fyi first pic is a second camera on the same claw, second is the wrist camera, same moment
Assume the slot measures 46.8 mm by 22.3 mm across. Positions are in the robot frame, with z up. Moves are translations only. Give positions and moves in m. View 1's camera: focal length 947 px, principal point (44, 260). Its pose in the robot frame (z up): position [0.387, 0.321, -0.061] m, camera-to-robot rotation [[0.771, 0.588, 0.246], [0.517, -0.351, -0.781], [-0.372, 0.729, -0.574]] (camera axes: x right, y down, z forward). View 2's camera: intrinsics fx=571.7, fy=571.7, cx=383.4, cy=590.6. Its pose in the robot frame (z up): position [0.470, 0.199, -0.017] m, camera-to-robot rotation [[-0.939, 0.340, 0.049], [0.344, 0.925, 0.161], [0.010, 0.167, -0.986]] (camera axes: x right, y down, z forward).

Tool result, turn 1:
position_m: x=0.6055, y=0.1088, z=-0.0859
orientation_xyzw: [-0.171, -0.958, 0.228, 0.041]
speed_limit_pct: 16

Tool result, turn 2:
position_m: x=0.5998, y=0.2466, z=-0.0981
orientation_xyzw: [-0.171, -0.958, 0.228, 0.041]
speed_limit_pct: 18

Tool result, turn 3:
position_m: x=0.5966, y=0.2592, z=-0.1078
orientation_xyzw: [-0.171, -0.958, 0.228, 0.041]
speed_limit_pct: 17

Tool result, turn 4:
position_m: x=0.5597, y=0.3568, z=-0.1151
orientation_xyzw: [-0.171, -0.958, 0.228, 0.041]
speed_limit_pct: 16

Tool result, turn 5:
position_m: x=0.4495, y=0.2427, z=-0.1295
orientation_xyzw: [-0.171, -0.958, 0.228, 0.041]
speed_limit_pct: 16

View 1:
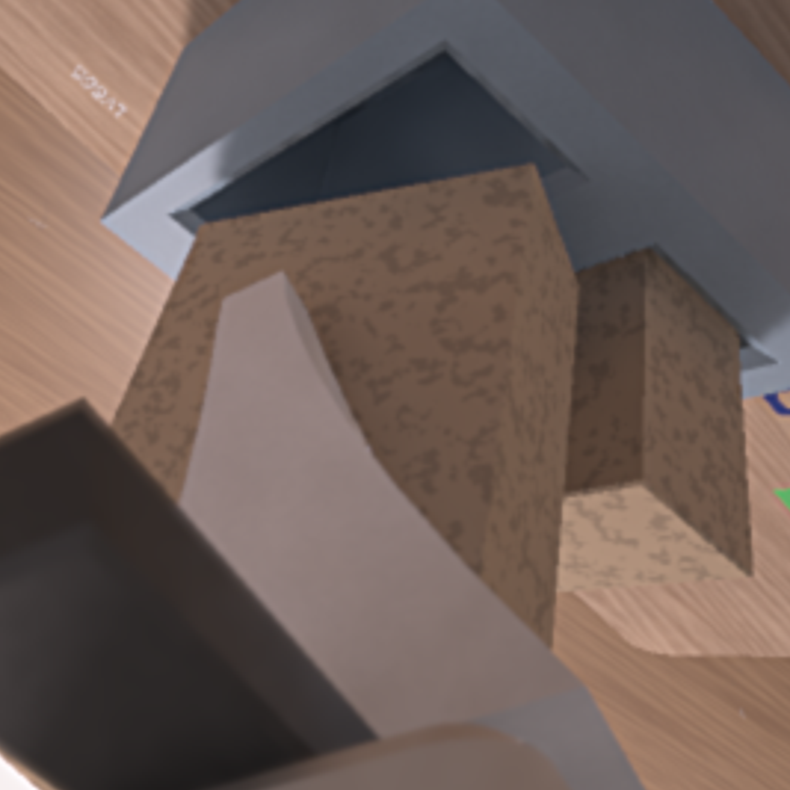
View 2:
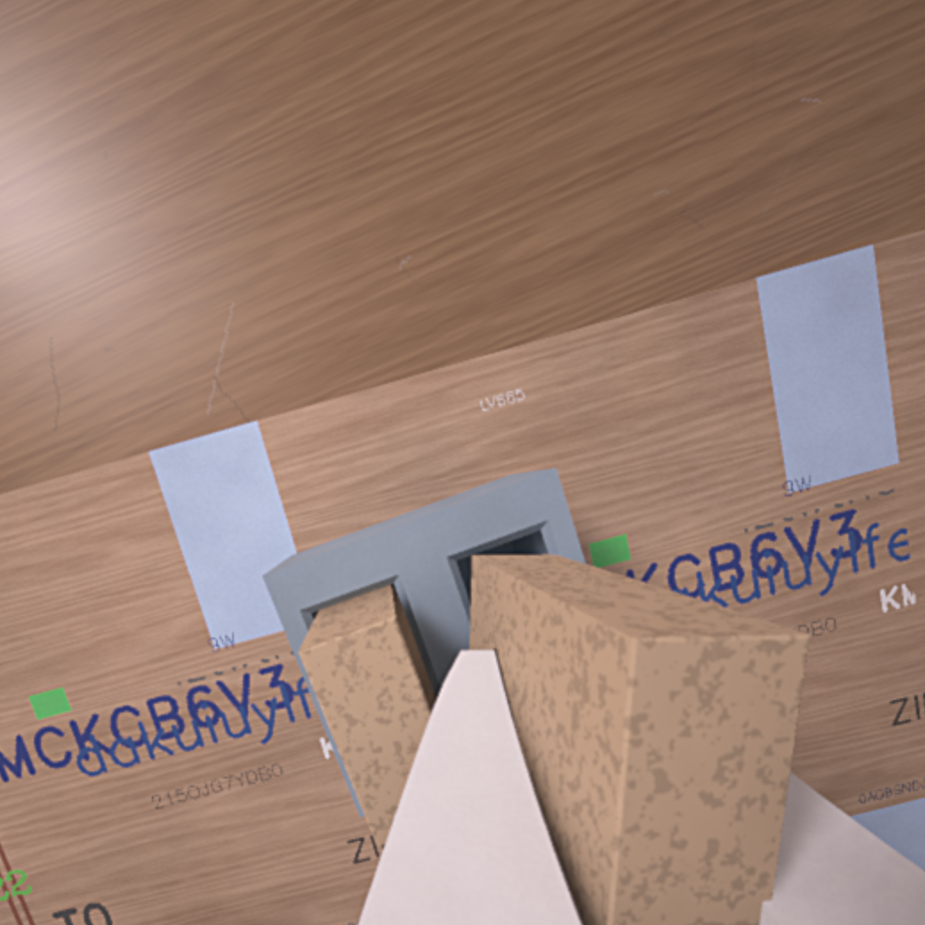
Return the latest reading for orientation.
[-0.171, -0.958, 0.228, 0.041]
